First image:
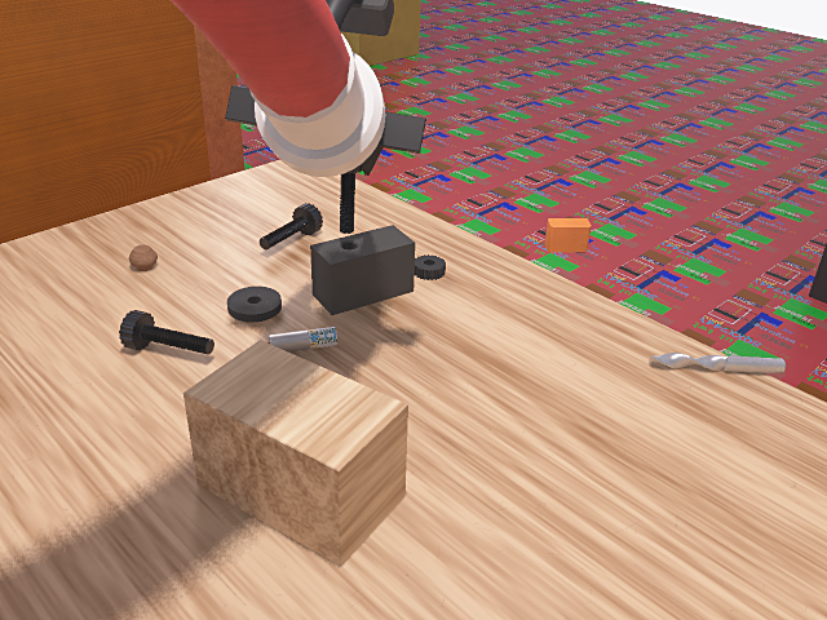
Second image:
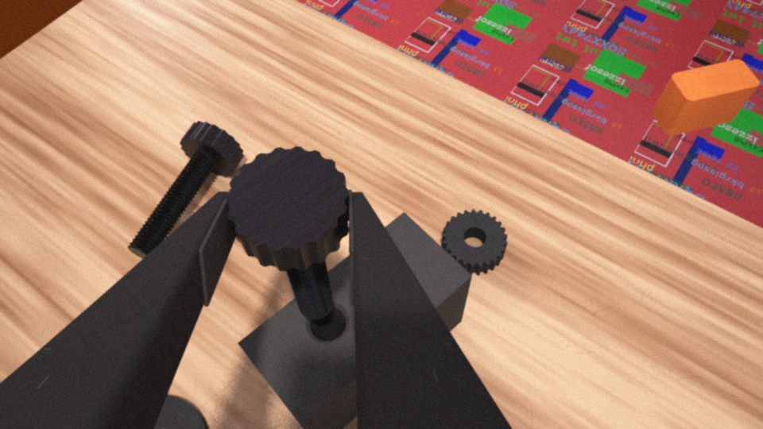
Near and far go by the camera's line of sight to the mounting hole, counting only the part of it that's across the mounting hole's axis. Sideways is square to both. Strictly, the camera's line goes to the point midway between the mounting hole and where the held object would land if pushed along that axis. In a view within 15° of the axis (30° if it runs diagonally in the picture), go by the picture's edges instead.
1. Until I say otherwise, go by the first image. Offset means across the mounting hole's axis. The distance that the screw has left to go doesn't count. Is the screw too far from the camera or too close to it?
Too far from the camera, by 3.2 mm.
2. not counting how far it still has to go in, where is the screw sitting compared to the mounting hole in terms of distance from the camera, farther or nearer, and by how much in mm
farther, 3.2 mm
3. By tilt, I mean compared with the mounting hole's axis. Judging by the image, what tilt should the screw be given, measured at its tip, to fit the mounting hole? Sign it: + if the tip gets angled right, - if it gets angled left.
2°
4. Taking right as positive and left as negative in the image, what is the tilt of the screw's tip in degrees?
-2°
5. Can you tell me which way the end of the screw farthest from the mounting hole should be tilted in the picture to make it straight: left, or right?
Left
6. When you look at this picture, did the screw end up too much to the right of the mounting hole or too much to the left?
left
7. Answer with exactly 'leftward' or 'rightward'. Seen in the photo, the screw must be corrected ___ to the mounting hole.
rightward
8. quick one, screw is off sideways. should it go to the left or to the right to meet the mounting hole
to the right
